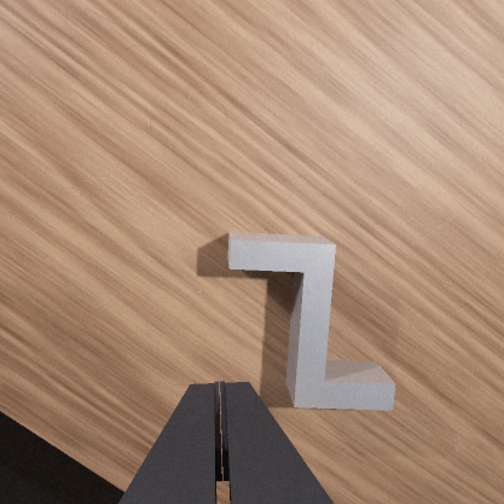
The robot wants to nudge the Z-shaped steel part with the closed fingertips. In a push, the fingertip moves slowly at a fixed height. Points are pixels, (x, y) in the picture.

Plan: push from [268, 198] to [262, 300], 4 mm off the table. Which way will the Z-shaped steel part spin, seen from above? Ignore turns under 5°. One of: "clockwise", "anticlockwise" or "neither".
anticlockwise
